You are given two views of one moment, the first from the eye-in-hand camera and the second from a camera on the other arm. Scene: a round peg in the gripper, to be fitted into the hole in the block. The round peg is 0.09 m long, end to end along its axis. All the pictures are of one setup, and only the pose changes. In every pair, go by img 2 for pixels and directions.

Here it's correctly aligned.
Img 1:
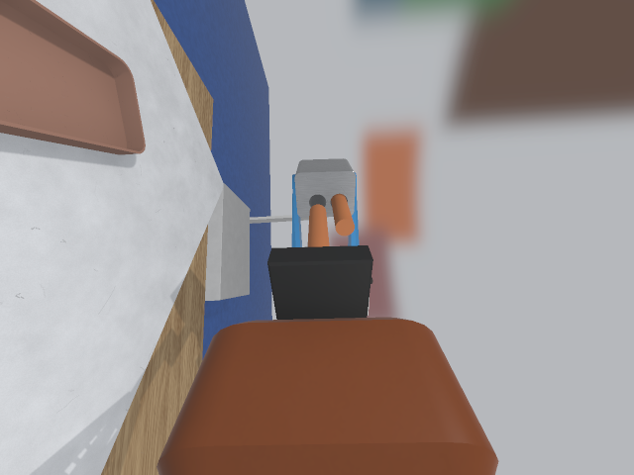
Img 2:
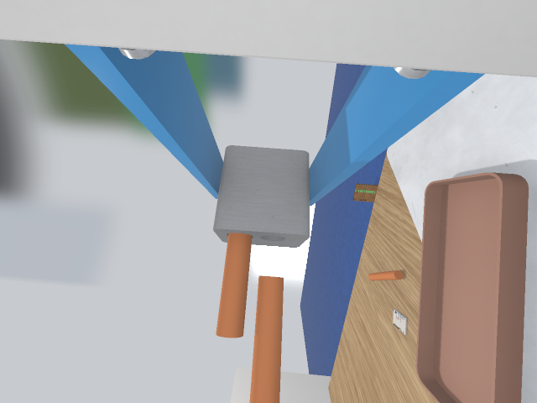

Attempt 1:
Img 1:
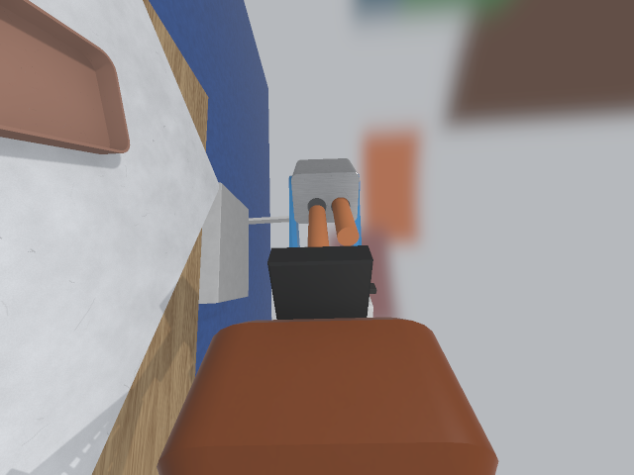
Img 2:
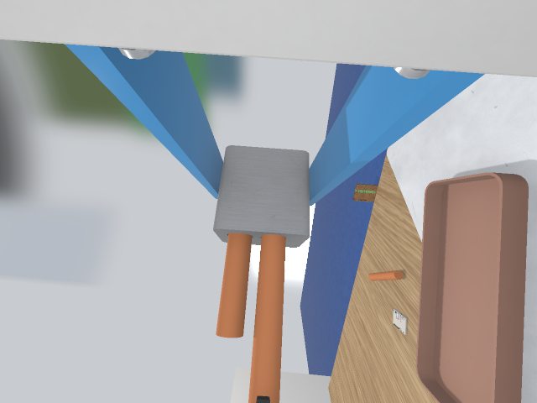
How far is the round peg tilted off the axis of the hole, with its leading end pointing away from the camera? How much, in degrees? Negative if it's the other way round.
0
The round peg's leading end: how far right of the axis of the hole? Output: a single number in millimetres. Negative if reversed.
0
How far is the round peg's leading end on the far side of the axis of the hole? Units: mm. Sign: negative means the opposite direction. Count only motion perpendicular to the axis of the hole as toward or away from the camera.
-5
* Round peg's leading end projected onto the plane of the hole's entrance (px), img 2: [273, 236]
